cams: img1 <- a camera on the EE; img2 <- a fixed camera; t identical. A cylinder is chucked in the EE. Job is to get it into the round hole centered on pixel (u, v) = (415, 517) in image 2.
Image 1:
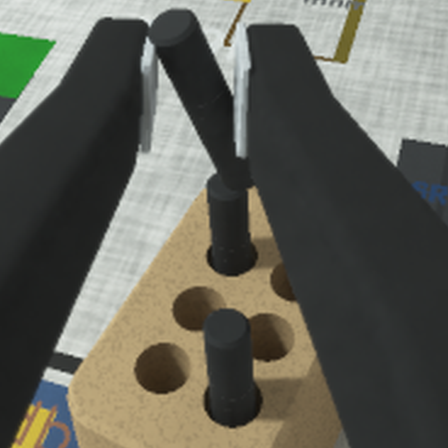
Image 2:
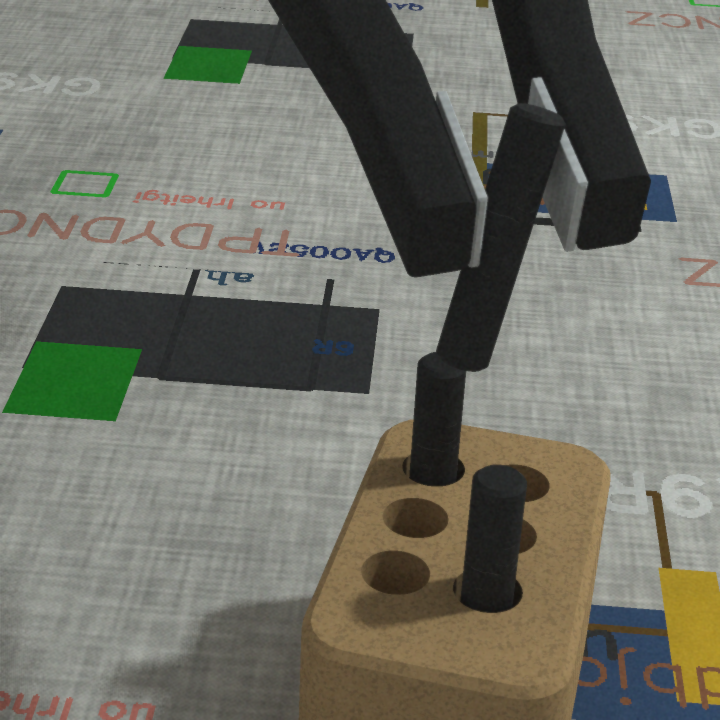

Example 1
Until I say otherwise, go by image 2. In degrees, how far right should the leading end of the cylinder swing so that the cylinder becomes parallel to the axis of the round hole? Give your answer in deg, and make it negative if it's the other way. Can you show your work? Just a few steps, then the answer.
Leading end at (460, 361)
30 mm back along its center line: (521, 168)
If it were straight, that would be at (477, 175)
The difference has a component of 43.9 px right
At about 7.26 px/mm, that's 43.9 / 7.26 = 6.0 mm
Its top leans asin(6.0 / 30) = 12° that way, so its leading end points left
So: +12
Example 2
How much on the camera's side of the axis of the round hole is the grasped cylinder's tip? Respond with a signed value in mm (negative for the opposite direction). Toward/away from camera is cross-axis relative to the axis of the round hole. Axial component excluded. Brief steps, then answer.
Image 2: leading end at (460, 361), round hole at (415, 517)
Image 1: leading end at (244, 174), round hole at (266, 336)
Let g be the gap along the axis, d the offset away from image 2's camera, and s the offset to the right in image 2
s ≈ 5.0 mm
In image 2 it looks 23.1 mm out along the axis: 0.8 g + 0.6 d - 0.01 s = 23.1
In image 1 it looks 26.7 mm out along the axis: 0.58 g - 0.77 d + 0.25 s = 26.7
Solving: g = 34.3 mm, d = -7.2 mm
So: +7.2
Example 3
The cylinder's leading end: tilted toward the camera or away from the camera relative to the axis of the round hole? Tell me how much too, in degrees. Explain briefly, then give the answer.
If it were straight, the cylinder would be seen about 59° from end-on
It's seen about 70° from end-on
Its top leans 70 - 59 = 11° away from the camera, so its leading end points toward the camera
So: Toward, 11°
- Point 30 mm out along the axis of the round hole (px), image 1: (261, 227)
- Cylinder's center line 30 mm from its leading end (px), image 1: (188, 60)
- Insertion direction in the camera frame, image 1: [0.09, 0.82, 0.56]
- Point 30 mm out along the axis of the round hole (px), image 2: (427, 359)
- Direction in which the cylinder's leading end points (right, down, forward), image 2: [-0.26, 0.90, 0.35]
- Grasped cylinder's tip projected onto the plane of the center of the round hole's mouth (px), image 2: (444, 547)
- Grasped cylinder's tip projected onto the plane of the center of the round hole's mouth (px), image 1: (251, 300)
